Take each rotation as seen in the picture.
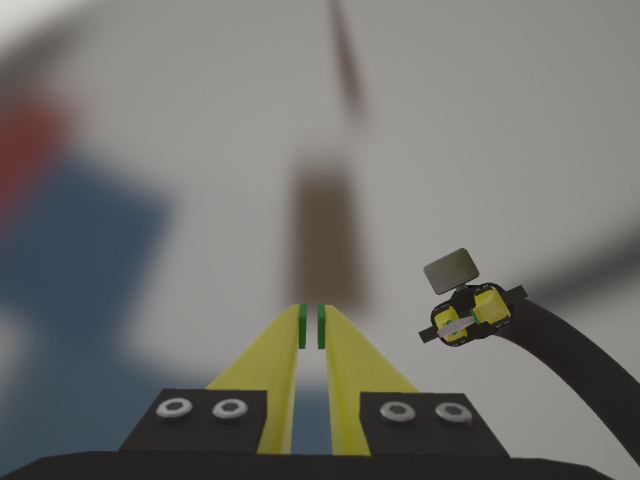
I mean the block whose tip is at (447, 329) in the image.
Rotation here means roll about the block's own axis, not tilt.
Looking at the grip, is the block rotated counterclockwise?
yes
